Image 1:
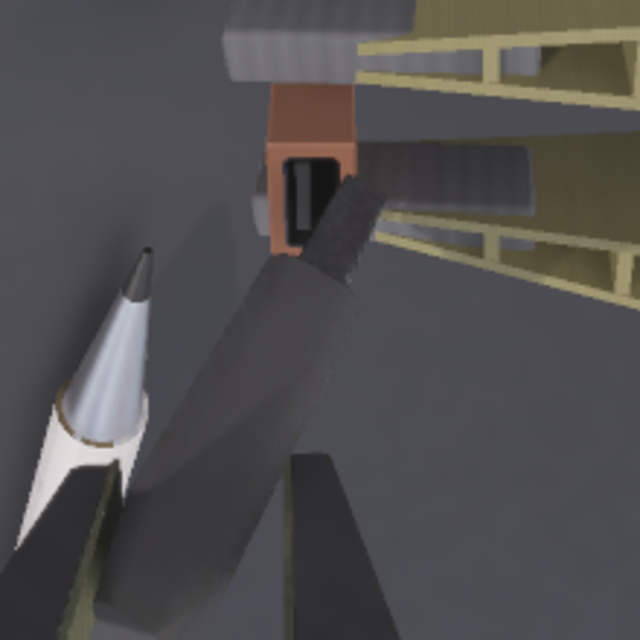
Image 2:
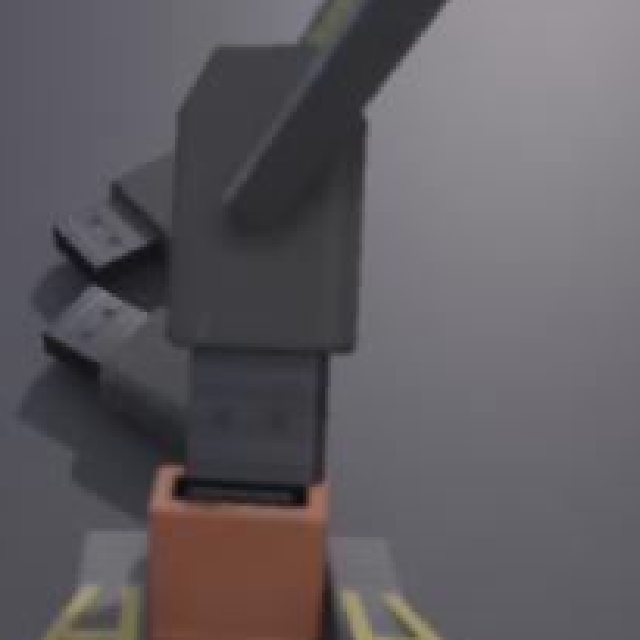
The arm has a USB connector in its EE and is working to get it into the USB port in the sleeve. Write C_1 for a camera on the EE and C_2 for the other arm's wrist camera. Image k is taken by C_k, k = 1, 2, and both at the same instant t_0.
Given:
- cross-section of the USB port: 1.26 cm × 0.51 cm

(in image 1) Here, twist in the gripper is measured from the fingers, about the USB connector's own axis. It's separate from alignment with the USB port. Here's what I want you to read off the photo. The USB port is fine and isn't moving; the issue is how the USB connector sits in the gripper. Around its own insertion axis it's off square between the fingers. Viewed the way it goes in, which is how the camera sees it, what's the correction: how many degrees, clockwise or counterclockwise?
14 degrees counterclockwise

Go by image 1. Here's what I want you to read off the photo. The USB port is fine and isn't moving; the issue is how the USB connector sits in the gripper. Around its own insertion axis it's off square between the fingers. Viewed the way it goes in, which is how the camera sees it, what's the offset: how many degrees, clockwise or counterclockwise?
14 degrees clockwise

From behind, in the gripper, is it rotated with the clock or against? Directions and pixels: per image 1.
with

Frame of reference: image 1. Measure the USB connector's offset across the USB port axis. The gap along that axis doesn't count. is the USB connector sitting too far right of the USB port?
yes

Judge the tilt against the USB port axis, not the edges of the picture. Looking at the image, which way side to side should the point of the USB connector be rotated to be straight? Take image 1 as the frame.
Left

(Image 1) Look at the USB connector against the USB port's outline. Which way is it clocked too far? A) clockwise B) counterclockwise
A

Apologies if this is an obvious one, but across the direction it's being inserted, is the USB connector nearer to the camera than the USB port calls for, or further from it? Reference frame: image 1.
nearer

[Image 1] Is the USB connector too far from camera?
No

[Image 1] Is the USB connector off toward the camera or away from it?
toward
